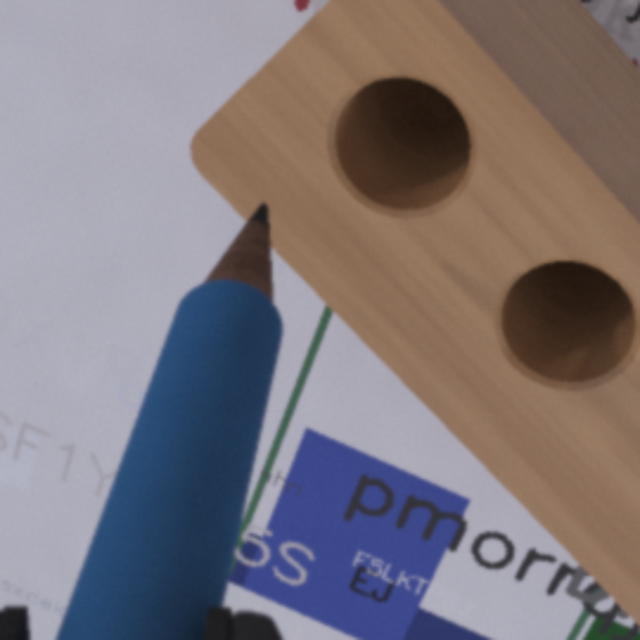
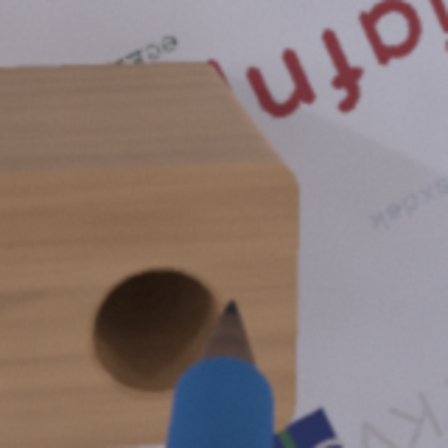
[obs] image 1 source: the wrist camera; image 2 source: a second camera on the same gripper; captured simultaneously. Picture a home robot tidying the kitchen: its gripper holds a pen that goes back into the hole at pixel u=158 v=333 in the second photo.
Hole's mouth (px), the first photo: (401, 147)
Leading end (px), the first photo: (263, 206)
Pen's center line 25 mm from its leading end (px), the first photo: (227, 330)
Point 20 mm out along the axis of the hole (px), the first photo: (360, 204)
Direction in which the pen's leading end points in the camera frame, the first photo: [0.02, -0.50, 0.86]
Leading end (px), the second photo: (231, 304)
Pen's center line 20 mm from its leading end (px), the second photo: (225, 383)
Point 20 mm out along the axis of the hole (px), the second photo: (180, 400)
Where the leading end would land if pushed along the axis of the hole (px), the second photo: (209, 255)
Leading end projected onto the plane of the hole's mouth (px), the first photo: (306, 159)
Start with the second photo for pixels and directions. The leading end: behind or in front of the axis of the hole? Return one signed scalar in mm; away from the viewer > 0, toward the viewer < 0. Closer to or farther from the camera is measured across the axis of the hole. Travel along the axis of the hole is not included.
-7.4
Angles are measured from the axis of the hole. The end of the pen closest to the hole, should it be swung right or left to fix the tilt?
It should be swung left.
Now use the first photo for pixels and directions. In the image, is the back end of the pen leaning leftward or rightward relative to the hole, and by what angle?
Rightward, 10°
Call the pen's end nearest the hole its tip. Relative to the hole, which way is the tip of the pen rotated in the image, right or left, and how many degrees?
Left, 10 degrees
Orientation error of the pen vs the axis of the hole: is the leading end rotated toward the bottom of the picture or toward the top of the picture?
Up
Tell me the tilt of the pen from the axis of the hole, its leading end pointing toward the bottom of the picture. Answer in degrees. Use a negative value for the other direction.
-7
